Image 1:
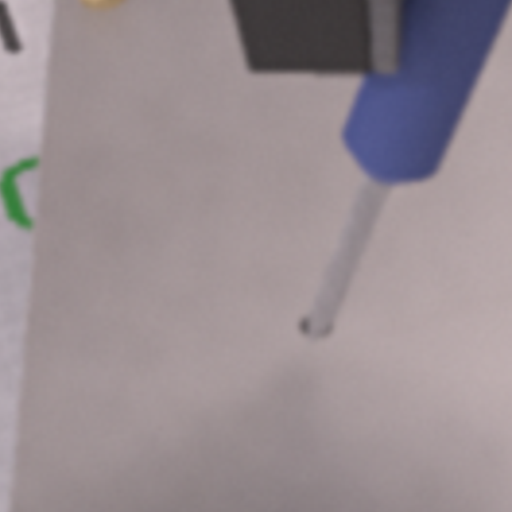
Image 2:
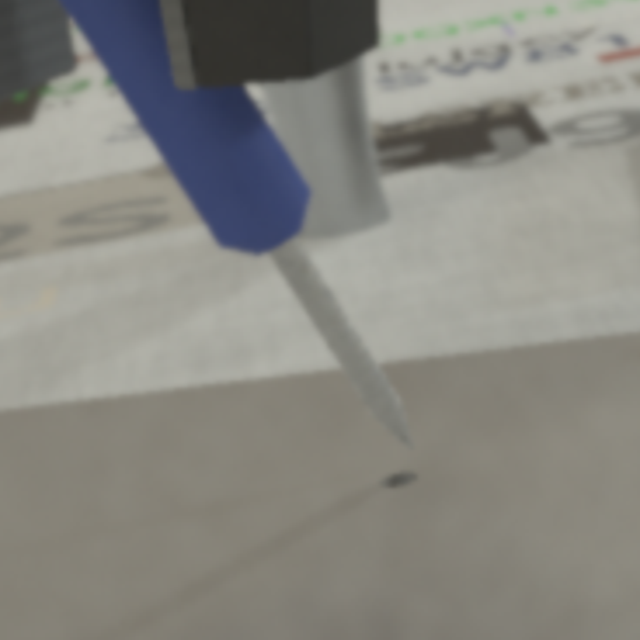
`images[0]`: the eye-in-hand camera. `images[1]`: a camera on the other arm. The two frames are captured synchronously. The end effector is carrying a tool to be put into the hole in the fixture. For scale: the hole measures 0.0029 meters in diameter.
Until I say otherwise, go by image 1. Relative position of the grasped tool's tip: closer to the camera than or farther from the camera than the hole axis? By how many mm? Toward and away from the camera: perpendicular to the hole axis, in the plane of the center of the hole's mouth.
closer, 3.3 mm
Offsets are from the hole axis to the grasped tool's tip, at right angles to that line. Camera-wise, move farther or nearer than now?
Farther
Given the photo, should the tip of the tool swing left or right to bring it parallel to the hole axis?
right
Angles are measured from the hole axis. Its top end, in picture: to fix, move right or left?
left
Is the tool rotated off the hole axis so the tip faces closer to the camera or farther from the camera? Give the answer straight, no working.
closer
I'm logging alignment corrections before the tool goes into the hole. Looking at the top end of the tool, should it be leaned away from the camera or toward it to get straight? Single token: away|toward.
toward
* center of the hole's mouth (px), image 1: [316, 325]
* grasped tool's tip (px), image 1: [310, 343]
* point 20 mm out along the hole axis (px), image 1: [303, 146]
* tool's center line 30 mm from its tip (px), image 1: [430, 53]
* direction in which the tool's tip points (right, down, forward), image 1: [-0.36, 0.69, 0.62]
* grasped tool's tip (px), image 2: [412, 448]
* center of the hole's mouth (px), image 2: [398, 479]
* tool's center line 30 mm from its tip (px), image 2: [201, 118]
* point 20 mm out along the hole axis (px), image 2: [348, 228]
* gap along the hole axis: 1.2 mm
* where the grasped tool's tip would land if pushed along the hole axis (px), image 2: [415, 463]
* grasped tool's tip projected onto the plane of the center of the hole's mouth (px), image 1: [310, 353]
